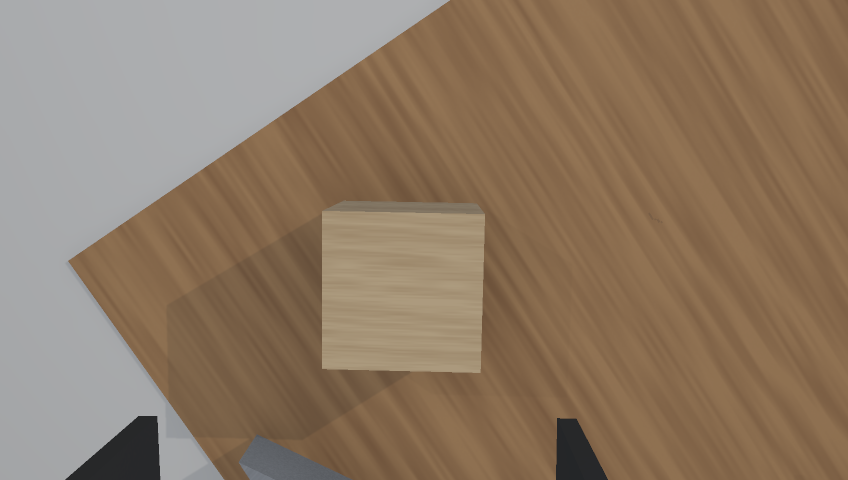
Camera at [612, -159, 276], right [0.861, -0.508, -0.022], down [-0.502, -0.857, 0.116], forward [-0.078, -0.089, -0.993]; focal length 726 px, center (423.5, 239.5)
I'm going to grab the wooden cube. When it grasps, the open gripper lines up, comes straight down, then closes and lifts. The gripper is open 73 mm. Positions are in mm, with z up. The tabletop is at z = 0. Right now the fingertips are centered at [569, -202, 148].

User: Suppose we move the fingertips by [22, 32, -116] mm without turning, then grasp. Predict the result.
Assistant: It's held firmly, and lifts cleanly.

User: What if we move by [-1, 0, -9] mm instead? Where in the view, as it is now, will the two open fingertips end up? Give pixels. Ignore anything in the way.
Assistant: [175, 454] and [544, 456]

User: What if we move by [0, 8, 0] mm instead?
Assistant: [137, 434] and [533, 437]

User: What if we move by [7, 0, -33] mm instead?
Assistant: [239, 395] and [557, 396]

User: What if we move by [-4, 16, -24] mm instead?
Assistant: [149, 372] and [486, 373]
